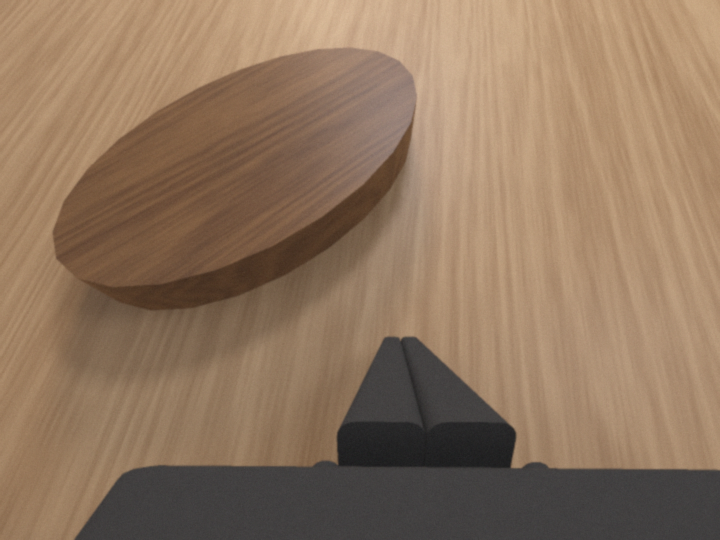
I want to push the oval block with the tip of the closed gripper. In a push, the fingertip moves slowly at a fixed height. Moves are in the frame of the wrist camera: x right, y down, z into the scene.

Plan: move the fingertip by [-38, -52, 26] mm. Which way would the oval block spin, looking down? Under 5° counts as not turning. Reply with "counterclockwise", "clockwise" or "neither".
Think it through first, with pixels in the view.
The push goes from [399, 356] to [294, 207].
In the view, it goes mostly up.
The center of mass is at [261, 165]. Projected to the push's height, it's at [263, 171].
The push's line passes through the center of mass.
Pushing up, through the center of mass, slides it with almost no turn.
Answer: neither
